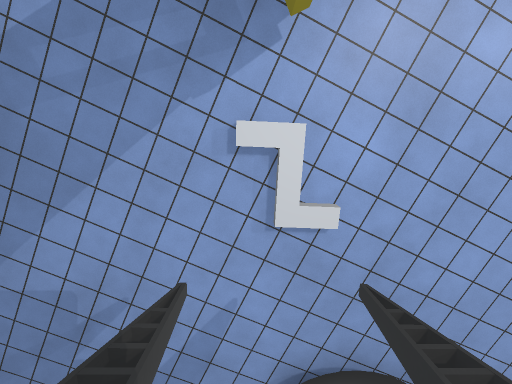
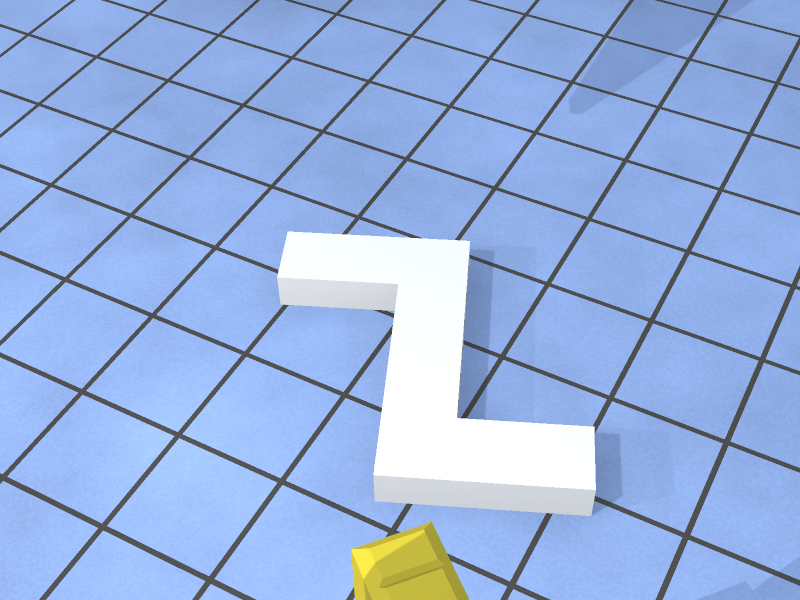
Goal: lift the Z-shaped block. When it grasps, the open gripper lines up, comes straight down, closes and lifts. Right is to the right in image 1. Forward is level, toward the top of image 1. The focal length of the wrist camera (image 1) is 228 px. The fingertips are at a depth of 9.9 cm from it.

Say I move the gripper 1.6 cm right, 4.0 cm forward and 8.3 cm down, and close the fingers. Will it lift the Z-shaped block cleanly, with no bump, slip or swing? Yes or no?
Yes
